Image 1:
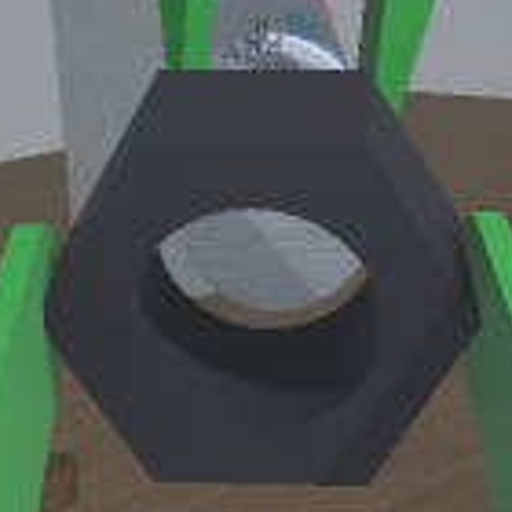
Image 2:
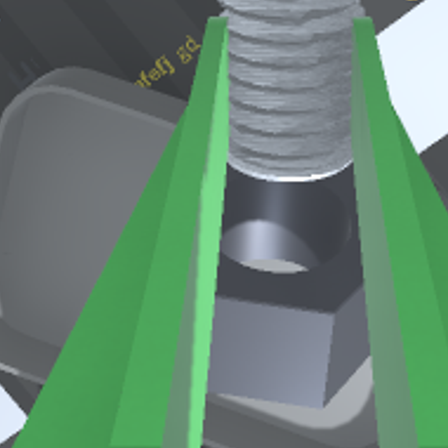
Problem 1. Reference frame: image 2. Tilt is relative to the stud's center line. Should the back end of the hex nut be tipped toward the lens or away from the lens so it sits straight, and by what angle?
Toward the lens, 10°
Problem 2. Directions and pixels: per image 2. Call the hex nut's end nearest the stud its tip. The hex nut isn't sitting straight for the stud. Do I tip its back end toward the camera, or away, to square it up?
Toward
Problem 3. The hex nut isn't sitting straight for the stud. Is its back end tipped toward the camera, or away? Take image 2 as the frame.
Away
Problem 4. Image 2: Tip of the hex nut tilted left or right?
Right
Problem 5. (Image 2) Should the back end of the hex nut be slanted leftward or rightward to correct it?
It should be slanted rightward.
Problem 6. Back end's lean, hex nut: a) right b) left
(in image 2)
b
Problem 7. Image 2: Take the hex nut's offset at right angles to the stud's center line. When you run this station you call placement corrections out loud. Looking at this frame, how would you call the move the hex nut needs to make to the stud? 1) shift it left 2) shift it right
2
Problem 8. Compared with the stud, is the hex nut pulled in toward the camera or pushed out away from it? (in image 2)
Pulled in
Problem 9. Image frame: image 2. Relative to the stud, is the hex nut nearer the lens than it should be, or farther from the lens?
Nearer
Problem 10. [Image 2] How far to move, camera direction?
2.5 mm away from the camera.
